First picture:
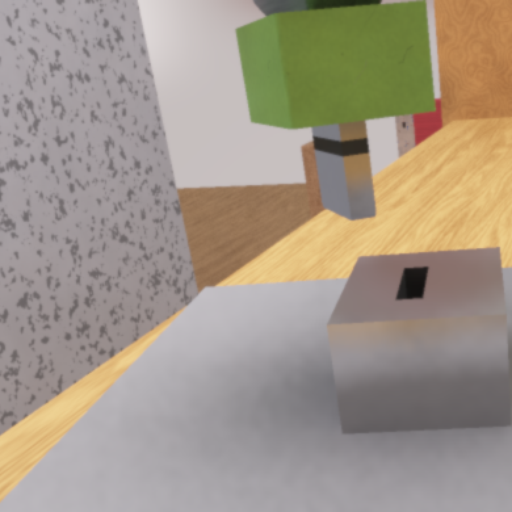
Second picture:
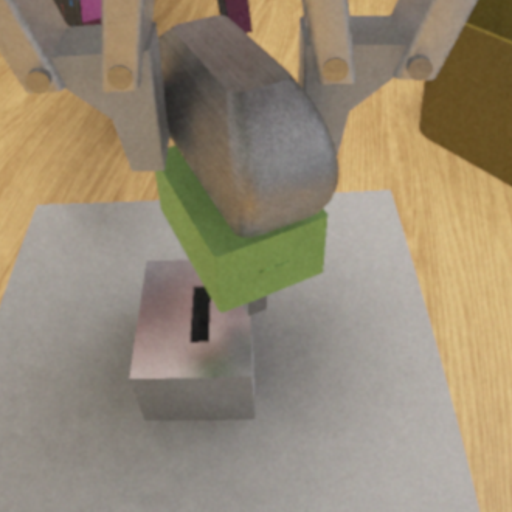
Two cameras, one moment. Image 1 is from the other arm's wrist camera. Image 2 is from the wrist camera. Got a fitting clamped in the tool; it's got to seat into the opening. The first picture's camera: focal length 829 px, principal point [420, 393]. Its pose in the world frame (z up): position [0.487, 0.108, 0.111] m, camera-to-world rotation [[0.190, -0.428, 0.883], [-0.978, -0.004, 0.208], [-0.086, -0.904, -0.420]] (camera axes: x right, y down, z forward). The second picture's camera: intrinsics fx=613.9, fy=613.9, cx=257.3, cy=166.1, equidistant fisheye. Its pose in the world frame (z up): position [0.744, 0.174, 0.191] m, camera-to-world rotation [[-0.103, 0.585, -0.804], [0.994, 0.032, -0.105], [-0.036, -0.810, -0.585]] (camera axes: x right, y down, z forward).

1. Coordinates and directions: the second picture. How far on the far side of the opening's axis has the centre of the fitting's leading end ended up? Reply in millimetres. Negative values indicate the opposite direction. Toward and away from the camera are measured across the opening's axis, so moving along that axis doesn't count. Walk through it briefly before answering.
The second picture: leading end at [240, 286], opening at [200, 313]
The first picture: leading end at [348, 212], opening at [413, 282]
Let g be the gap along the axis, d the offset away from the second picture's camera, and s the offset to the right in the second picture
s ≈ 11.0 mm
In the second picture it looks 5.2 mm out along the axis: 0.66 g + 0.75 d - 0.04 s = 5.2
In the first picture it looks 14.3 mm out along the axis: 0.96 g - 0.29 d = 14.3
Solving: g = 13.6 mm, d = -4.4 mm
Answer: -4.4
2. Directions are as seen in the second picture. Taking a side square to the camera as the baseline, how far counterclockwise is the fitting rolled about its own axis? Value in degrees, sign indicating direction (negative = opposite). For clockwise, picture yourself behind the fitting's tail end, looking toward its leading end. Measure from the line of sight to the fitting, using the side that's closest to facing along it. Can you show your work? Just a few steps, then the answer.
Across its leading end, its midline runs from [231, 289] to [248, 283]
Square to the camera, that would run from [230, 287] to [249, 285]
So it's rolled about 23° counterclockwise
Answer: +23
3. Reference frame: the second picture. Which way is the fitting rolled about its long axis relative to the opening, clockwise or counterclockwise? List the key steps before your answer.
Across its leading end, its midline runs from [231, 289] to [248, 283]
Matched to the opening, that would run from [230, 286] to [249, 286]
So it's rolled about 25° counterclockwise
Answer: Counterclockwise
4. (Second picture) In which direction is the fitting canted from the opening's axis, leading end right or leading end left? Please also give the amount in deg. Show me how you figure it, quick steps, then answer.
Leading end at [240, 286]
50 mm back along its center line: [230, 120]
If it were straight, that would be at [226, 114]
The difference has a component of 2.8 px right
At about 5.02 px/mm, that's 2.8 / 5.02 = 0.6 mm
Its tail end leans asin(0.6 / 50) = 1° that way, so its leading end points left
Answer: Left, 1 deg
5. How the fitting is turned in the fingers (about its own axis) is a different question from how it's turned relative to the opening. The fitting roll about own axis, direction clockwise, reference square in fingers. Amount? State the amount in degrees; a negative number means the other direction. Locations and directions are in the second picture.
-25
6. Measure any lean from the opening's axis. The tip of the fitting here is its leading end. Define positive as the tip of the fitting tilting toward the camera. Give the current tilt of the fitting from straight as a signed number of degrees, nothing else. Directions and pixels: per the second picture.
-3
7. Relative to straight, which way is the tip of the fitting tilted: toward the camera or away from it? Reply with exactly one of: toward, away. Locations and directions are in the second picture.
away
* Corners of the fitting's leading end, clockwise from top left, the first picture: [323, 207], [346, 204], [375, 216], [351, 220]
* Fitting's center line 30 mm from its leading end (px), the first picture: [326, 41]
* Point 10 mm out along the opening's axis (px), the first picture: [408, 231]
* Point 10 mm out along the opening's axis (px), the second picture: [197, 288]
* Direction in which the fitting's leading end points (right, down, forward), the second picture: [0.02, 0.78, 0.62]
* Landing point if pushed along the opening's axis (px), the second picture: [242, 321]
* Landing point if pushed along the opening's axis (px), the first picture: [356, 280]
